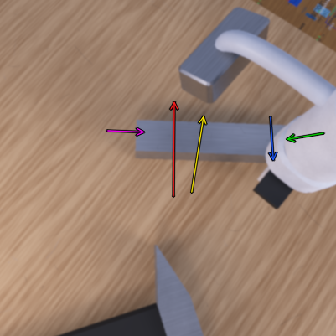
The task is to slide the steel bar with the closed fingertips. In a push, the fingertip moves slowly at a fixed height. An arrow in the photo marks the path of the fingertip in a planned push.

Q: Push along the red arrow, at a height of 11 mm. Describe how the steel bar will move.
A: It slides, and turns clockwise by about 40° (seen from above).
